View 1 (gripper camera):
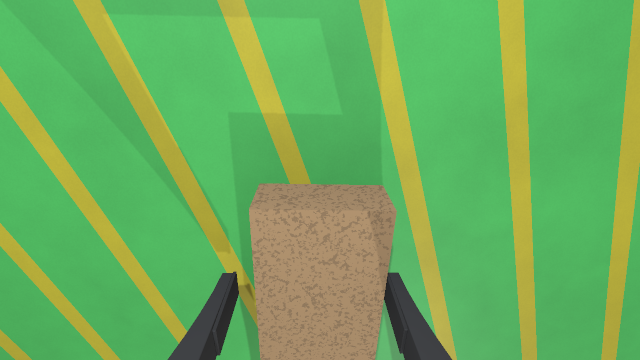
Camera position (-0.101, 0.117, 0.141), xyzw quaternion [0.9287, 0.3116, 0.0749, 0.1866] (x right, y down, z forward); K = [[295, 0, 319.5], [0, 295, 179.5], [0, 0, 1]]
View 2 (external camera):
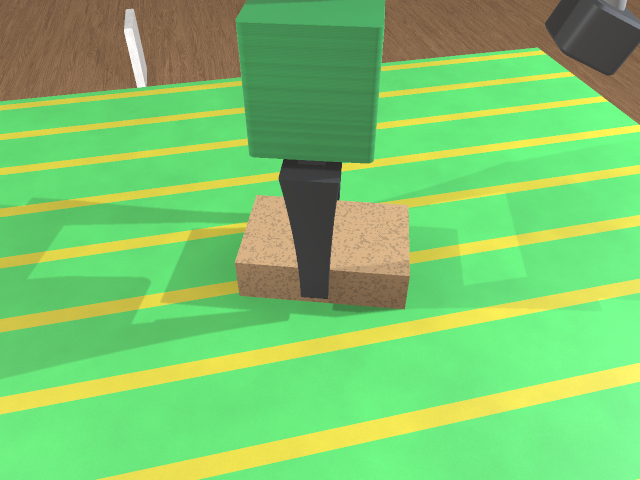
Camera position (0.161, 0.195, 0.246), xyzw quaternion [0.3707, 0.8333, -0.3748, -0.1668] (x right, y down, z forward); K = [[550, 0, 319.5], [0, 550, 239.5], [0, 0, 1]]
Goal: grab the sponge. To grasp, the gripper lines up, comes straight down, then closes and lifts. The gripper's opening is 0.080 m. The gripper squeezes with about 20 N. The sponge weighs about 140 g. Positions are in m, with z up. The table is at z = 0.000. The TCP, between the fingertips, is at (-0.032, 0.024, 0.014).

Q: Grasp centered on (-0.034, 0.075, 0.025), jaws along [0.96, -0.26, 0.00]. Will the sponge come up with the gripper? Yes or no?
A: No
